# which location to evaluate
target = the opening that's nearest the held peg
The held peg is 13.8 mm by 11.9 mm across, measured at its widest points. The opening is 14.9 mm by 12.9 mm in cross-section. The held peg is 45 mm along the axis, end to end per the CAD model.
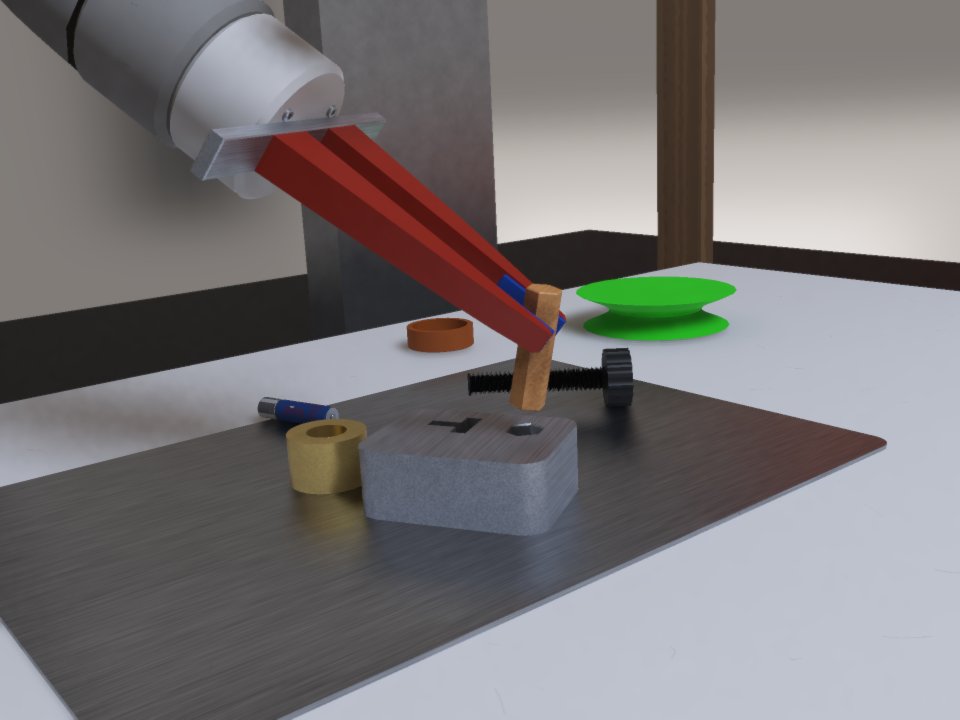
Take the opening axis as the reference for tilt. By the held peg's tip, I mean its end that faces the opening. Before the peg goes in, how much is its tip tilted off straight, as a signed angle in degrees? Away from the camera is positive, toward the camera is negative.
+4°
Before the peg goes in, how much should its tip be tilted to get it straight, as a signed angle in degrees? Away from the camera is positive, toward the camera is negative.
-4°
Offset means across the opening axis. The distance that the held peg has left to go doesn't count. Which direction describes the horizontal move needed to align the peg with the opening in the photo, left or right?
Left
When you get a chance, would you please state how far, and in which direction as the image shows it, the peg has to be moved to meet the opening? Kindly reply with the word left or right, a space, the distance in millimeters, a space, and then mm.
left 1 mm
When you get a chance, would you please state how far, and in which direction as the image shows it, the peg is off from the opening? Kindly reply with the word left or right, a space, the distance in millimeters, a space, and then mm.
right 1 mm
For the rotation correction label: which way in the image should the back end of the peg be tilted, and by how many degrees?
Left, 10°
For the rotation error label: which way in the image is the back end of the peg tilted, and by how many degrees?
Right, 10°
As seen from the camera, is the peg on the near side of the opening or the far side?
near
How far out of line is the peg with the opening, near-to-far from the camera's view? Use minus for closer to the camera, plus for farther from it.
-4 mm
